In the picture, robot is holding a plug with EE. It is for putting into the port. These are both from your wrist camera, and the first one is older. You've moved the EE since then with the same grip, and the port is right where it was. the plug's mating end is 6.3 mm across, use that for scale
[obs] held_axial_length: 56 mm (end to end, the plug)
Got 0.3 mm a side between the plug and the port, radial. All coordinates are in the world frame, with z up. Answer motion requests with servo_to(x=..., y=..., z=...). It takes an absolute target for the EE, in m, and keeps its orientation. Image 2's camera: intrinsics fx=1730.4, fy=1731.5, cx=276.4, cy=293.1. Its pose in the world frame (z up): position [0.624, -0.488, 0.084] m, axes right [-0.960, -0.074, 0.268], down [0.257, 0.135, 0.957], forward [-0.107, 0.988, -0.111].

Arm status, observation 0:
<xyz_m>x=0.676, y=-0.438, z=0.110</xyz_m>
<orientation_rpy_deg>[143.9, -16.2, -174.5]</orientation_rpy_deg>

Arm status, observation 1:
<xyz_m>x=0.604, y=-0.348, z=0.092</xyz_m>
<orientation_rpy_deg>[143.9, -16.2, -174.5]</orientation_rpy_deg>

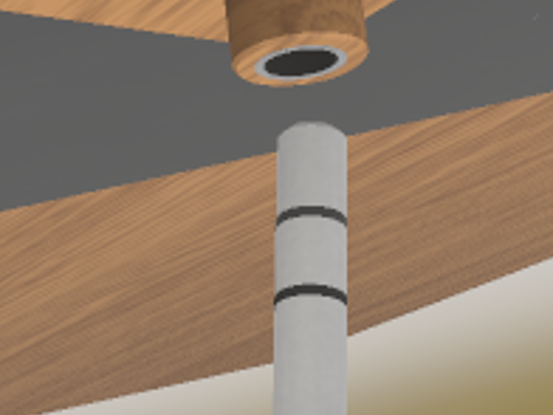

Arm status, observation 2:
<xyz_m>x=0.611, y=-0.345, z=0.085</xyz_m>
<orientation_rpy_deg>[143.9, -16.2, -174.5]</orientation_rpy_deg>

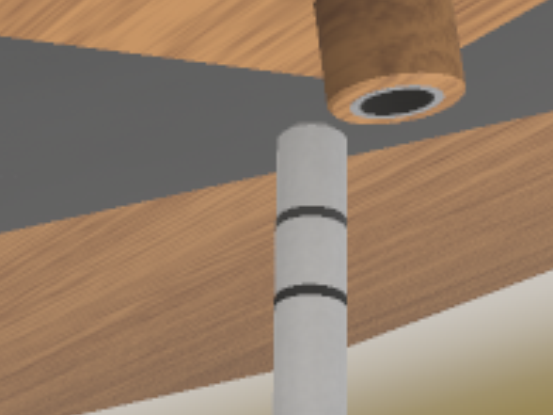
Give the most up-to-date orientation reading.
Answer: [143.9, -16.2, -174.5]
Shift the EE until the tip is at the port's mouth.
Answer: servo_to(x=0.603, y=-0.346, z=0.084)
